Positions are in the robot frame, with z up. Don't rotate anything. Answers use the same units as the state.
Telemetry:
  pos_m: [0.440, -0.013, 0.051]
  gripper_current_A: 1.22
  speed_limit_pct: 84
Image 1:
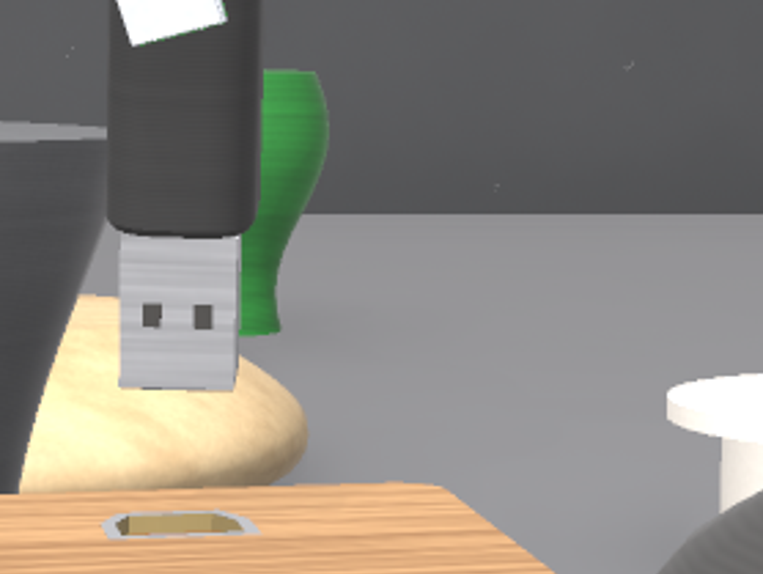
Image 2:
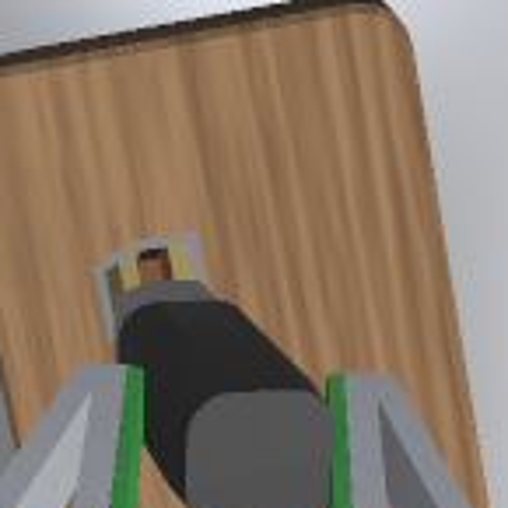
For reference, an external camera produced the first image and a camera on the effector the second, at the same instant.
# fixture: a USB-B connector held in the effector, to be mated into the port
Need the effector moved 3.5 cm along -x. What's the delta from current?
[-0.035, 0.000, 0.000]
